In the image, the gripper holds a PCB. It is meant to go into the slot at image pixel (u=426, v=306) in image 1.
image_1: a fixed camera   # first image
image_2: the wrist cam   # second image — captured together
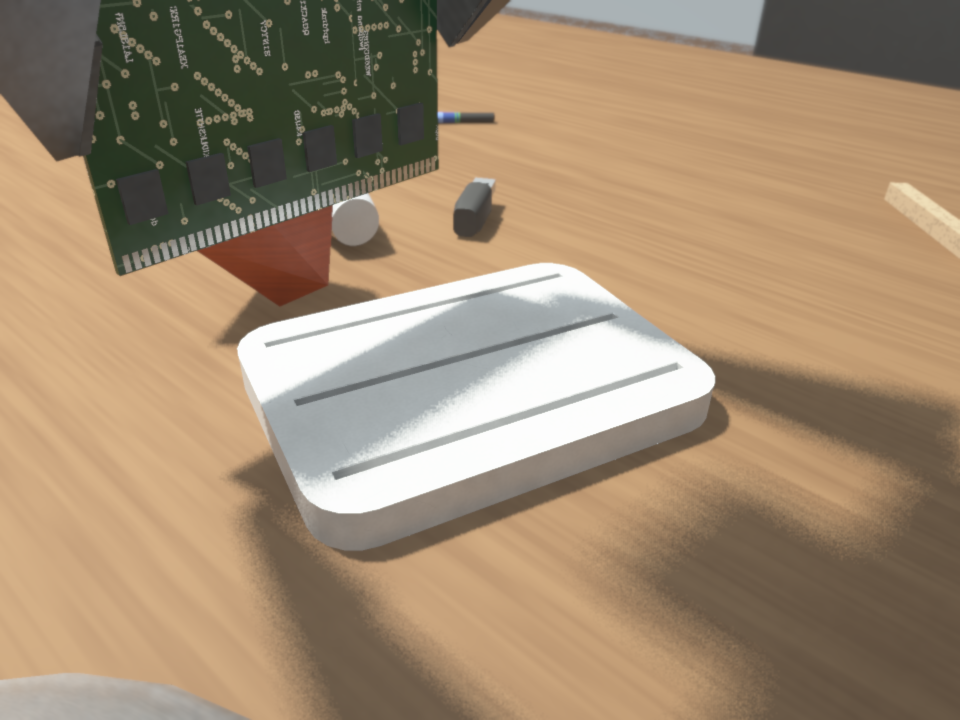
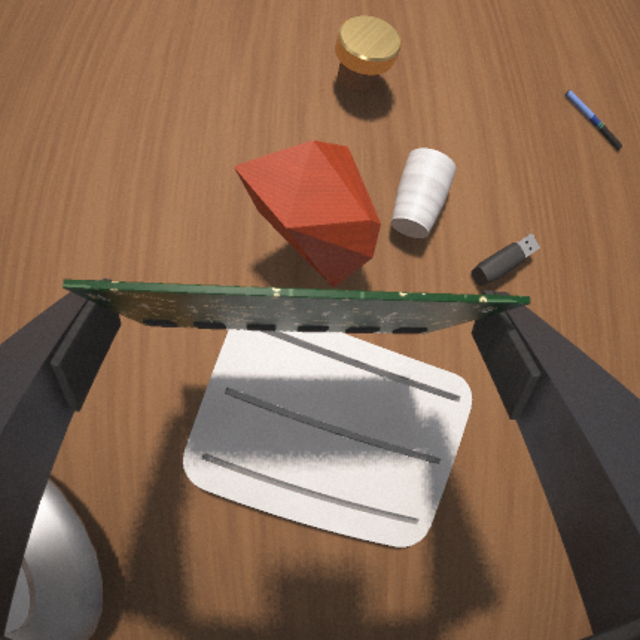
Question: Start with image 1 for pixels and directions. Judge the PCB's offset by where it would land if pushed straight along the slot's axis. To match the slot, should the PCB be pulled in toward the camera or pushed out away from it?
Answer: Pushed out
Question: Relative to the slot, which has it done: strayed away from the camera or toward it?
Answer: toward
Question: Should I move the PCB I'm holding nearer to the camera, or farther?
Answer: I should move it farther.
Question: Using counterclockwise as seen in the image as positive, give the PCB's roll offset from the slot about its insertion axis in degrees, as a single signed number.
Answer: 19
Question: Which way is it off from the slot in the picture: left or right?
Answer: Left
